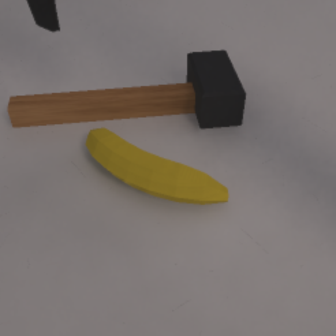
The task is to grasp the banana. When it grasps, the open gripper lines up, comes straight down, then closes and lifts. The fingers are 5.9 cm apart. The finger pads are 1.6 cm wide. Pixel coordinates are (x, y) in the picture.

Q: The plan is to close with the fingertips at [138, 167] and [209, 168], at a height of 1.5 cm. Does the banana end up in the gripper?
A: No.
